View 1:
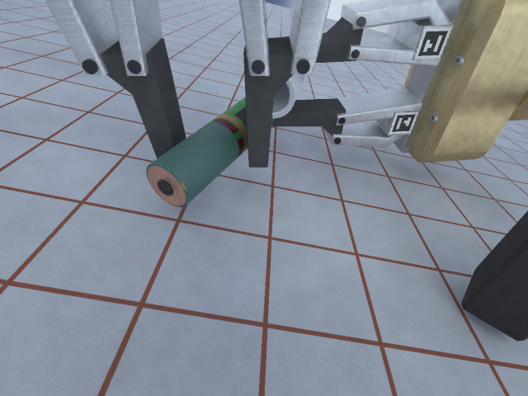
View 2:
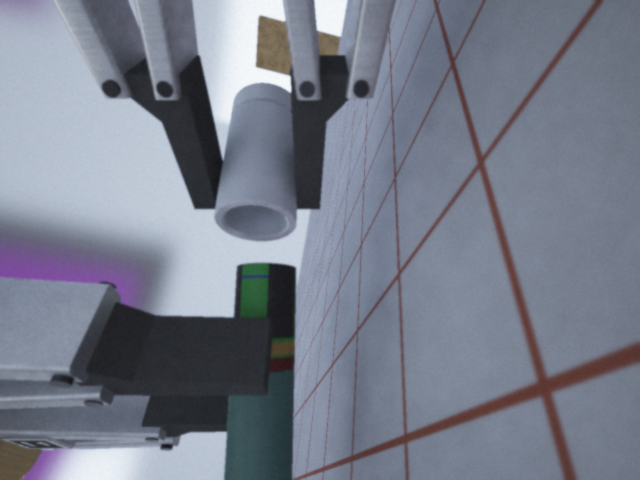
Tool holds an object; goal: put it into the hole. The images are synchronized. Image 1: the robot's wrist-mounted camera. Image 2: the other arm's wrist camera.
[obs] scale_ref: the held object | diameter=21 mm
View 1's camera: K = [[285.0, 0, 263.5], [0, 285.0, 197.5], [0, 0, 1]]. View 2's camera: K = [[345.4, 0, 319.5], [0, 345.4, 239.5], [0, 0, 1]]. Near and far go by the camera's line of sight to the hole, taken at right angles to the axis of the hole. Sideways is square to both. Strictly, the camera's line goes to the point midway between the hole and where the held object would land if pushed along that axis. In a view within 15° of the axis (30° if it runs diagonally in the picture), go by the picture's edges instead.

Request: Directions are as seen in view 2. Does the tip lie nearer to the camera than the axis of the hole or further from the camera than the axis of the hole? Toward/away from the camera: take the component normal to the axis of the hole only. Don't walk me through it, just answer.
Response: further
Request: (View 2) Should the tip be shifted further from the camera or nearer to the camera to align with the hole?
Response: nearer
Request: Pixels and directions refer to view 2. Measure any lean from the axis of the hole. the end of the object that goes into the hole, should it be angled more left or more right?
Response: right
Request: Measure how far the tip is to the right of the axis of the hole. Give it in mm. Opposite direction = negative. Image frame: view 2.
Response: 5.2
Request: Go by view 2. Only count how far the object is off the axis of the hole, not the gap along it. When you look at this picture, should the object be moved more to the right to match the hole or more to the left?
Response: left
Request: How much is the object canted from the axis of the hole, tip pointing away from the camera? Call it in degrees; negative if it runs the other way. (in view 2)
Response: -14
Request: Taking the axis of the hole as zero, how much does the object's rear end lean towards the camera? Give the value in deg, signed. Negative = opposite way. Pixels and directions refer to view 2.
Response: -14
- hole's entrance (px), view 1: (269, 95)
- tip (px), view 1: (256, 113)
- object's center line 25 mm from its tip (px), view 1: (230, 134)
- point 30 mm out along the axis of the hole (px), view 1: (255, 119)
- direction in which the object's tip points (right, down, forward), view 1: [0.48, -0.60, 0.64]
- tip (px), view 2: (267, 266)
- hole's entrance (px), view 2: (256, 223)
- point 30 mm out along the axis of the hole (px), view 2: (248, 303)
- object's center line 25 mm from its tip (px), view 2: (264, 340)
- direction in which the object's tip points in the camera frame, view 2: [0.00, -0.97, 0.22]
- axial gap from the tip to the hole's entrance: 15.4 mm
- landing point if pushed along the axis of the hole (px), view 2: (269, 228)
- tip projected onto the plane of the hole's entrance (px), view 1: (263, 101)
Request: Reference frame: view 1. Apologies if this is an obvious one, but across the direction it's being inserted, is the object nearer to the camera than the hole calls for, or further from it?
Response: further
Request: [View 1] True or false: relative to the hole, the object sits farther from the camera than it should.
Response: True
